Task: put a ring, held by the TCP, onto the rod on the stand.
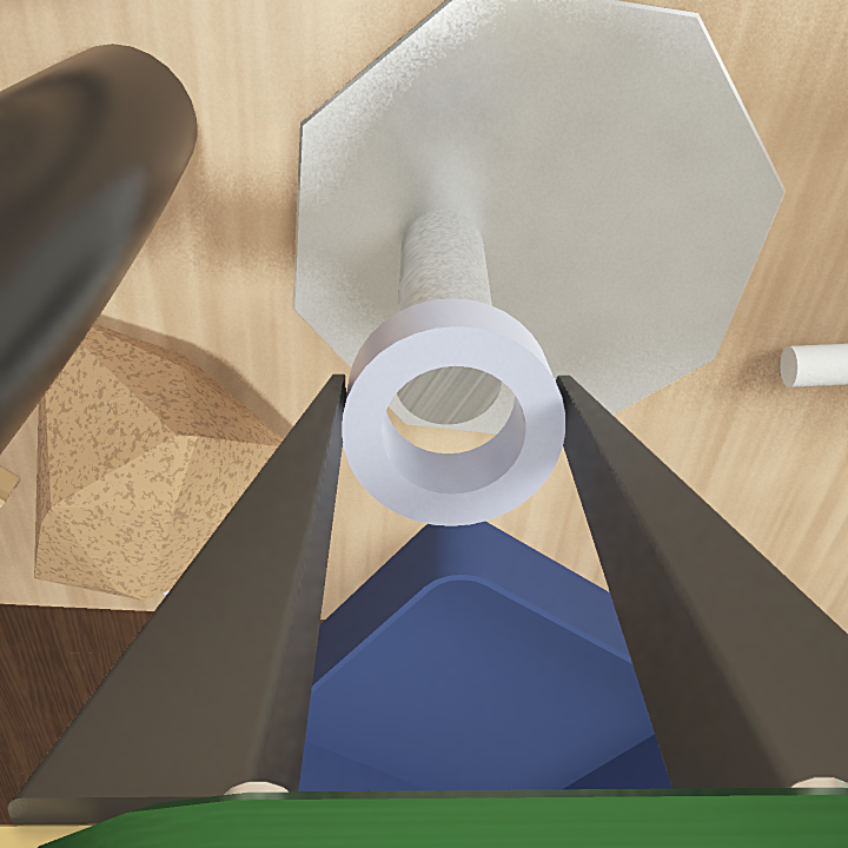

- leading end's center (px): [449, 396]
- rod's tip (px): [448, 381]
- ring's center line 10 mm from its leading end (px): [452, 420]
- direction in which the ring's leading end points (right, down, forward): [-0.02, -0.45, 0.89]
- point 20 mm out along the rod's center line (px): [450, 439]
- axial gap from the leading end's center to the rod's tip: 20.8 mm
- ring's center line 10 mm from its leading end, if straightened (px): [451, 429]
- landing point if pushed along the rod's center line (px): [446, 337]
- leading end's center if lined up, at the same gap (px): [450, 442]
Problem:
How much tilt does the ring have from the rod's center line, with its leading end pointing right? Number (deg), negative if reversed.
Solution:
-2
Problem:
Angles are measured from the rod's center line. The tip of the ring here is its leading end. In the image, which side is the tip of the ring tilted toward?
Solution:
Left
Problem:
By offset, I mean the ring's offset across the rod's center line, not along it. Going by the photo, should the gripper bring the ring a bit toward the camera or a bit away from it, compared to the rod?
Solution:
A bit away from the camera, 10.8 mm.
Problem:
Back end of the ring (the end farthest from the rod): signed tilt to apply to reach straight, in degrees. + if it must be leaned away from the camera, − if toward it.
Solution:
10°
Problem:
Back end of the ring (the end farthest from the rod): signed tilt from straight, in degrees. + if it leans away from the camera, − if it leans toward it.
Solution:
-10°
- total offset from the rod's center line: 10.8 mm
